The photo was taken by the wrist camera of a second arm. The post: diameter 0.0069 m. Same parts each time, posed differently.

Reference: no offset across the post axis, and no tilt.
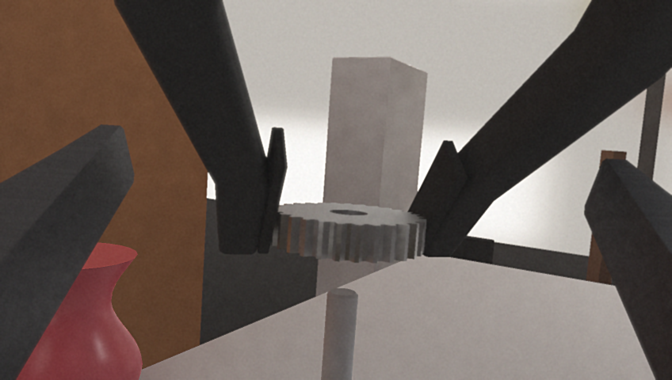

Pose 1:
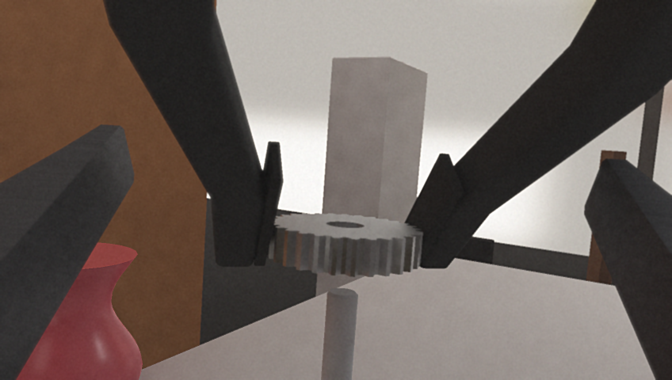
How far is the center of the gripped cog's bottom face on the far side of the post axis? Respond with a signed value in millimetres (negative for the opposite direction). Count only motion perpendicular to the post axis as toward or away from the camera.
-0.2
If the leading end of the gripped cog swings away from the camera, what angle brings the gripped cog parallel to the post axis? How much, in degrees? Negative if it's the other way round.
0
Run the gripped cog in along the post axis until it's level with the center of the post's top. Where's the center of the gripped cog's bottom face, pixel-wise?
(340, 291)
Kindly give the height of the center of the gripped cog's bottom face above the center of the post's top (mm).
7.9 mm

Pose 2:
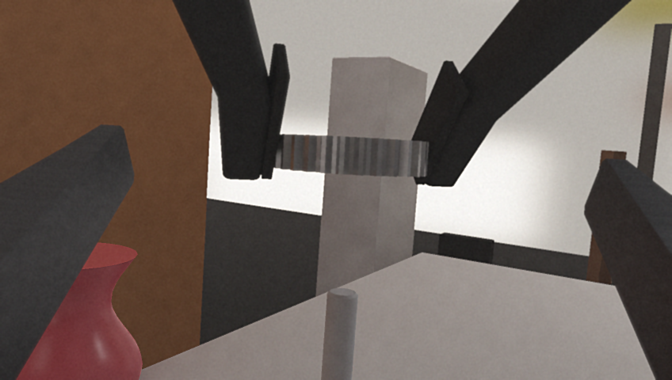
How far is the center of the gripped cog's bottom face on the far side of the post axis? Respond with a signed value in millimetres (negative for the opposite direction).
1.9
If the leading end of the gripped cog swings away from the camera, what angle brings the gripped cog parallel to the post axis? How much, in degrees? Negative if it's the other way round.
1
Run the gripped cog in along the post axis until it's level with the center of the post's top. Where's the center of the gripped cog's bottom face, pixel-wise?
(340, 289)
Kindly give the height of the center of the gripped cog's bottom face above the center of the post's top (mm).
26.8 mm

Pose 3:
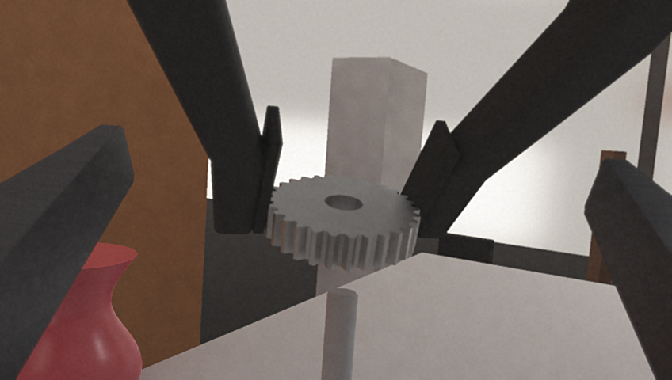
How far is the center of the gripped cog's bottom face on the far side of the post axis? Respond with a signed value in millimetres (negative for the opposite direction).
1.8
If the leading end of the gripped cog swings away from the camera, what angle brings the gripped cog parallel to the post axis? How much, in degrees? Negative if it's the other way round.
-16
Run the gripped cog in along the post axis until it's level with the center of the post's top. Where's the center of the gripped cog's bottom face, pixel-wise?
(335, 288)
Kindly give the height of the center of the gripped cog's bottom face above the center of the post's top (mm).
13.0 mm

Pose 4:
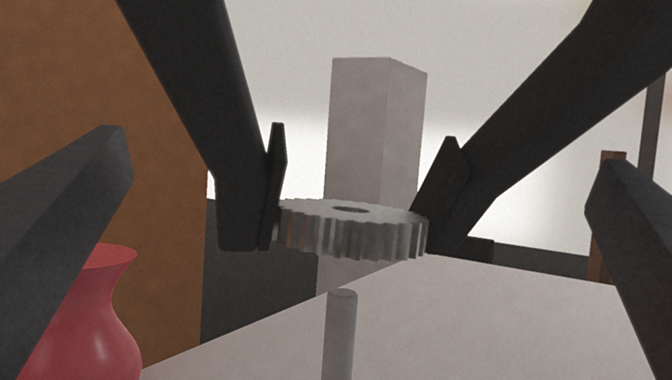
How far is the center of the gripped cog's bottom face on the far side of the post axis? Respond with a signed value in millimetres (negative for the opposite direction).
-1.6
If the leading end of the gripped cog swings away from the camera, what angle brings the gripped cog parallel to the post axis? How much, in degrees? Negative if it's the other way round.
0
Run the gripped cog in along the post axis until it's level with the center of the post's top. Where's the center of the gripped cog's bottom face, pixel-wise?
(342, 293)
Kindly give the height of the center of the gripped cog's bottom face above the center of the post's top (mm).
11.5 mm

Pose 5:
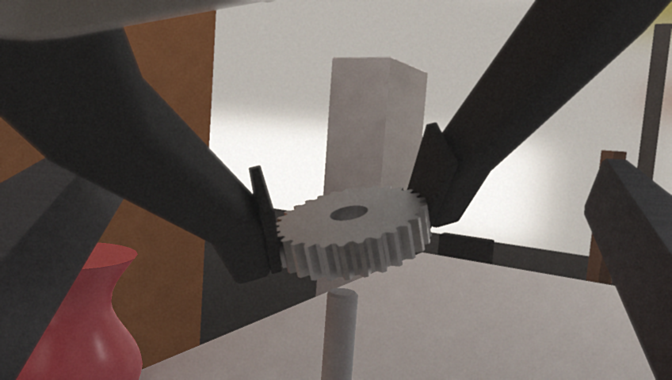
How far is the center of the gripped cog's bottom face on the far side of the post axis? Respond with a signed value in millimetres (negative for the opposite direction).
0.5
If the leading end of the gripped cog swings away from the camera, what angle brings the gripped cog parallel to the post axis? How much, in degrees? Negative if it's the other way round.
-14
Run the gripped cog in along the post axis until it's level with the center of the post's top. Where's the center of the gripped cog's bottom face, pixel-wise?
(350, 291)
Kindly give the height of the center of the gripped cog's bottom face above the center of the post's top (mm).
11.1 mm

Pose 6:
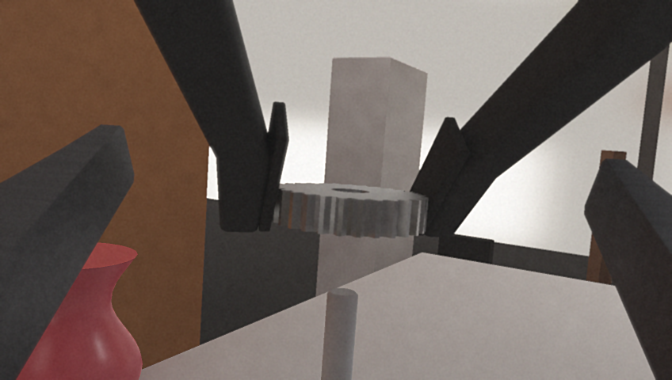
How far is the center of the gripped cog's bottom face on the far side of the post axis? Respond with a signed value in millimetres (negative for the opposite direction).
0.0
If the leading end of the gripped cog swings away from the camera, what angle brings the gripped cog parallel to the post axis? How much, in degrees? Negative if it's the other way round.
0
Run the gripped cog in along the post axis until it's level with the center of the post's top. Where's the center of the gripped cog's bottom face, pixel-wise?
(342, 291)
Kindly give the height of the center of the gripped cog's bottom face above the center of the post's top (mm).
15.4 mm
